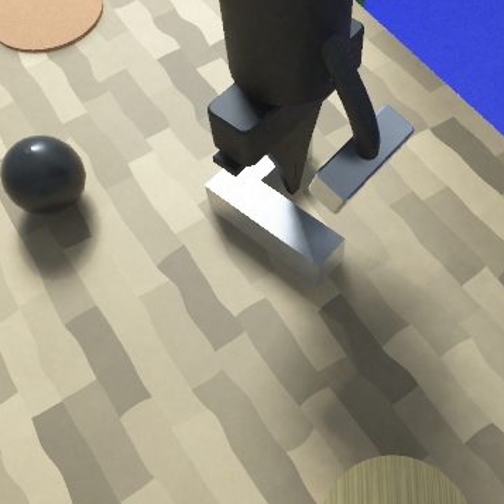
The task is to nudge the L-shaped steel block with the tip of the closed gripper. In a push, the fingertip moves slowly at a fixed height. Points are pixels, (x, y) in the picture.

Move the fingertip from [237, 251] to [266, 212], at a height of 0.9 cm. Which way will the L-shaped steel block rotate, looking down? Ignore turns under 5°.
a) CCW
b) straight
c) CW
b
